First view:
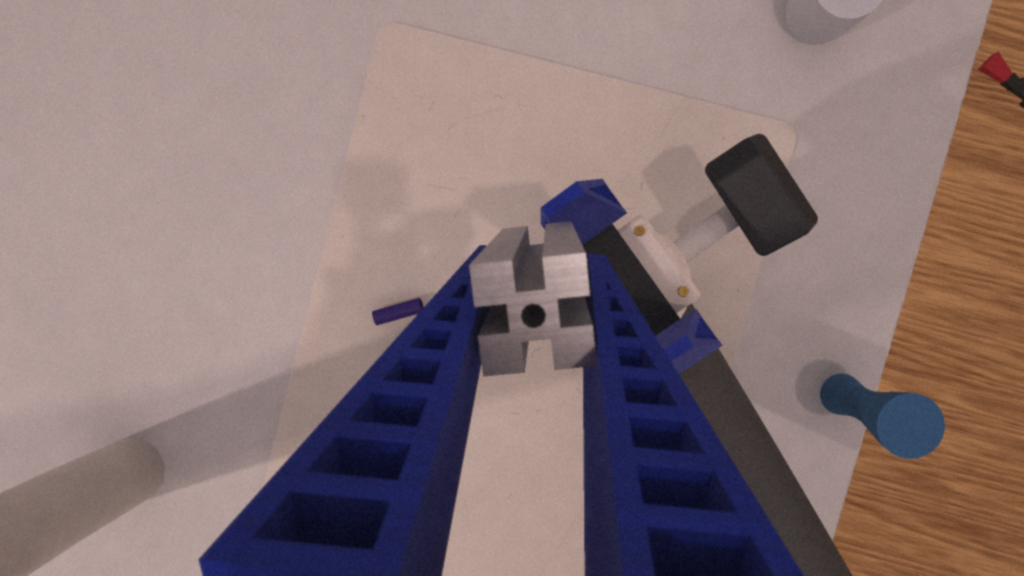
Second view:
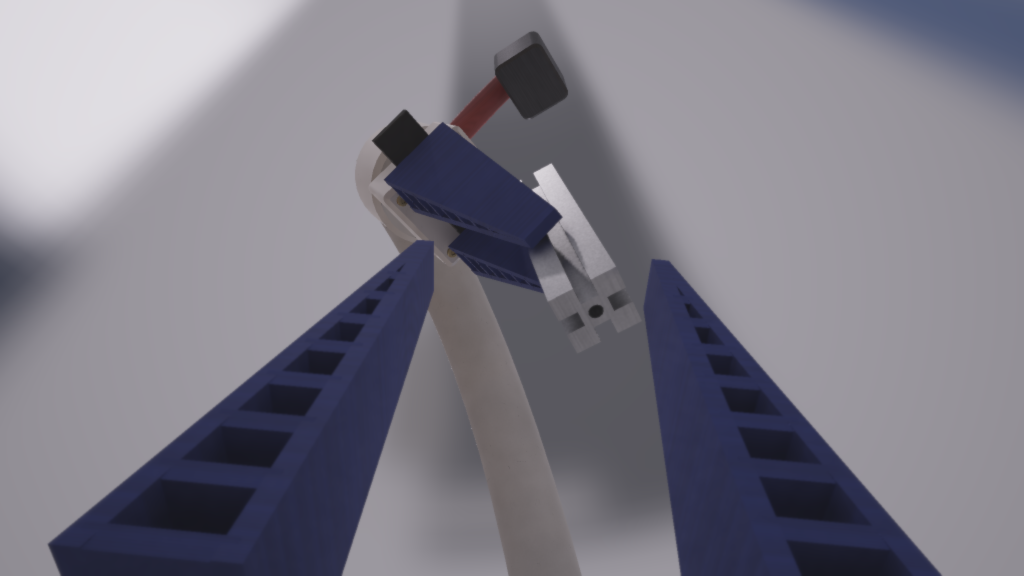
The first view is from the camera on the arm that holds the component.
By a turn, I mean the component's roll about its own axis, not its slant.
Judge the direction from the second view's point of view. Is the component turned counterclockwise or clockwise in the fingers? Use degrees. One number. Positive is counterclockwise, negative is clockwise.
-11
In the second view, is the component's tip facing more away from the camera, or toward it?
toward
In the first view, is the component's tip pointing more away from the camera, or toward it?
away
